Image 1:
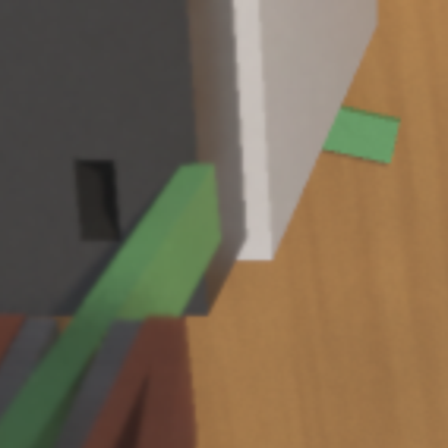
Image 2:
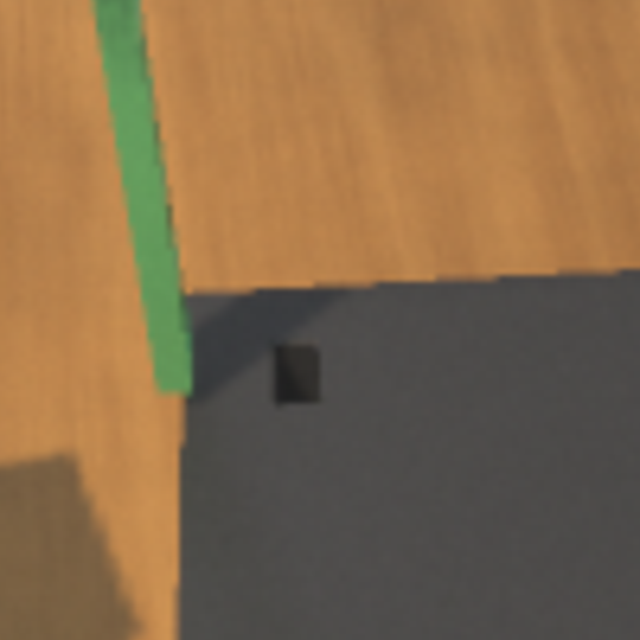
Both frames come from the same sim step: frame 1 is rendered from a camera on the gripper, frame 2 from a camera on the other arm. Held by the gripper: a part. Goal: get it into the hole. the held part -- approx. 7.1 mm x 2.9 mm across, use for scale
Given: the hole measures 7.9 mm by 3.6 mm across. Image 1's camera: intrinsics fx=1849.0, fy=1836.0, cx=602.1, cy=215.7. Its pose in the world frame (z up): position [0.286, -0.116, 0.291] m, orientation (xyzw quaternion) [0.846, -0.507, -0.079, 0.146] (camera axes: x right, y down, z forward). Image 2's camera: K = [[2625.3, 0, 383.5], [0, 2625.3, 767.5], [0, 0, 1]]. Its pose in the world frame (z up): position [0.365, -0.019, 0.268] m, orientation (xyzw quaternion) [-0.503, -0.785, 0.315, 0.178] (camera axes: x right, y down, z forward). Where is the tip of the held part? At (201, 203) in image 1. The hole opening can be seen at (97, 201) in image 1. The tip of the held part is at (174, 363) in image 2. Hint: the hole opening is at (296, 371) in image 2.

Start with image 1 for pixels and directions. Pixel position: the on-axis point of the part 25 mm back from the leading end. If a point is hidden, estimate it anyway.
(146, 291)
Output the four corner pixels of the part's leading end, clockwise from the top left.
(181, 165), (213, 164), (220, 240), (189, 241)
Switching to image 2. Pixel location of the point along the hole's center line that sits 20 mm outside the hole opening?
(280, 165)
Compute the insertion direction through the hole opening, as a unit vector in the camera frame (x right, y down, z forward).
[0.04, 0.67, 0.74]
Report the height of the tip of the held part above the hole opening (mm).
2.0
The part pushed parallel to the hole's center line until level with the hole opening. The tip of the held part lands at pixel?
(176, 382)
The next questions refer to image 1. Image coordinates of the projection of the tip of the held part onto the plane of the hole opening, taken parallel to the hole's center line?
(205, 196)
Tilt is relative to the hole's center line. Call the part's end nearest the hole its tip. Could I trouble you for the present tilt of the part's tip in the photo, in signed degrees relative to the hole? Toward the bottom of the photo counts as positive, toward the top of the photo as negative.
+3°
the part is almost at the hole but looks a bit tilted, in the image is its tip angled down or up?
its tip is angled down.
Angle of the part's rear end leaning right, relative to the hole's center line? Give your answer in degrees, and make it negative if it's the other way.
1
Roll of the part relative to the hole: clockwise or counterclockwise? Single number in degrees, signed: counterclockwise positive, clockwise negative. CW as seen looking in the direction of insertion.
2
